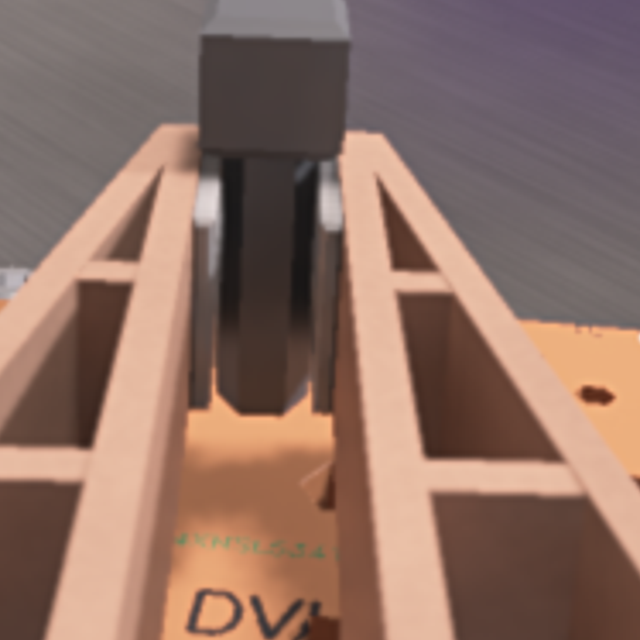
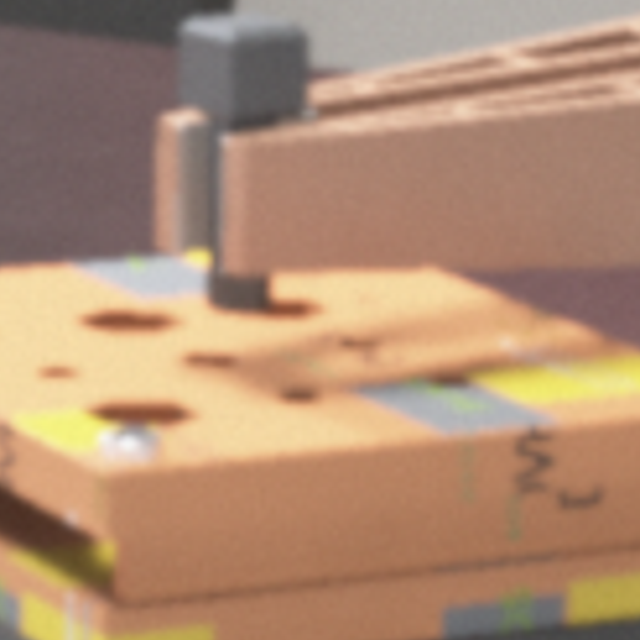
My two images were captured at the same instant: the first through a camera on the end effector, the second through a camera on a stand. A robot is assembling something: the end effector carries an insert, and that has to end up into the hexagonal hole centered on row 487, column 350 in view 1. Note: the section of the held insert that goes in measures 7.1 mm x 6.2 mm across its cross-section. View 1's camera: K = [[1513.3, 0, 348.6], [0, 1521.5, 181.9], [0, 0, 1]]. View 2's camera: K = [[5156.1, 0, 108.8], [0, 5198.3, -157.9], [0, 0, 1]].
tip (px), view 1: (261, 398)
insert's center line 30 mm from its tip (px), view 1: (276, 15)
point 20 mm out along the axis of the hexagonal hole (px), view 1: (365, 250)
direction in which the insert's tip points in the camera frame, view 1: [-0.06, 0.93, 0.36]
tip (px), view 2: (239, 310)
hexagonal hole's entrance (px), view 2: (211, 358)
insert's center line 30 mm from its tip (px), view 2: (244, 30)
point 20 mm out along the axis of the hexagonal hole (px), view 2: (214, 175)
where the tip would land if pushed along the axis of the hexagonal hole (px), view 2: (238, 373)
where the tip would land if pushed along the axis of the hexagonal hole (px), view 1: (258, 475)

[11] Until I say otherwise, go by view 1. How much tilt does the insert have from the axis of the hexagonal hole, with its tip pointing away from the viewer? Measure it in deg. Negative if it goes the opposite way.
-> 0

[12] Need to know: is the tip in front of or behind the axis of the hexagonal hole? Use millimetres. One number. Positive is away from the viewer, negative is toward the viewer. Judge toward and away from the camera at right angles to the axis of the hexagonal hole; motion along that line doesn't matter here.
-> 1.1

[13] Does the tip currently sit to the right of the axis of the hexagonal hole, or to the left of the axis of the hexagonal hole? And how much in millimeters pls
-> left, 7.2 mm

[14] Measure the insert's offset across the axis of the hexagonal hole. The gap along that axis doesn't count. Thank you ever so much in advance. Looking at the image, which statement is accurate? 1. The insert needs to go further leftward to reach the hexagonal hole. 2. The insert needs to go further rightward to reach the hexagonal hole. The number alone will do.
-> 2

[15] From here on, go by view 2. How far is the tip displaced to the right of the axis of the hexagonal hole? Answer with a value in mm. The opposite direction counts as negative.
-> 2.9
